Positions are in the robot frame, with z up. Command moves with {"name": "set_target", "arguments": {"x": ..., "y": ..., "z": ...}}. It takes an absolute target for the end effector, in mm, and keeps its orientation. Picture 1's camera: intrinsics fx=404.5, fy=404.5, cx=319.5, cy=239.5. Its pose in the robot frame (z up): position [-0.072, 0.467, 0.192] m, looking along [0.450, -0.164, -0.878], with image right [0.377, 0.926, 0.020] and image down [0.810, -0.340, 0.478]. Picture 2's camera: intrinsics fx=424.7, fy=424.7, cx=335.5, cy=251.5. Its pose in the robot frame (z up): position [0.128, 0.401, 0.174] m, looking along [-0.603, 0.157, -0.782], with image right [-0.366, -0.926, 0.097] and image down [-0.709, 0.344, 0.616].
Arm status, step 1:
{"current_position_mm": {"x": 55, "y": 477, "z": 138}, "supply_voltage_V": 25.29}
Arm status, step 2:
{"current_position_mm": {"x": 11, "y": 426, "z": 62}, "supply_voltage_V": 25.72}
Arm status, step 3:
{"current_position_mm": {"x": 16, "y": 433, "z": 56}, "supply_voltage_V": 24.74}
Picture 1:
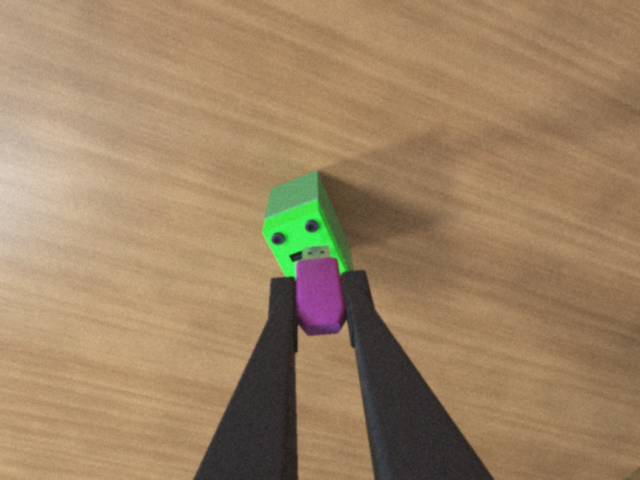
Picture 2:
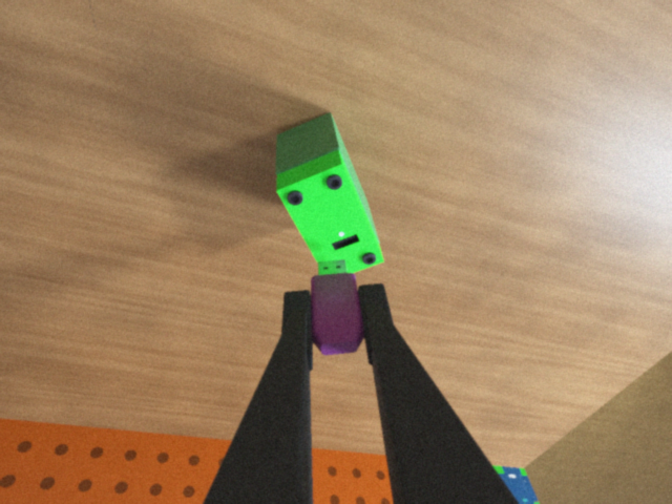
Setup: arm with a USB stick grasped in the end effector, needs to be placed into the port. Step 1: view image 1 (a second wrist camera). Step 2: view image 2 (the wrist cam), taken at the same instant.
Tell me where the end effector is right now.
{"x": 16, "y": 433, "z": 56}

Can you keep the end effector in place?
{"name": "set_target", "arguments": {"x": 16, "y": 433, "z": 56}}
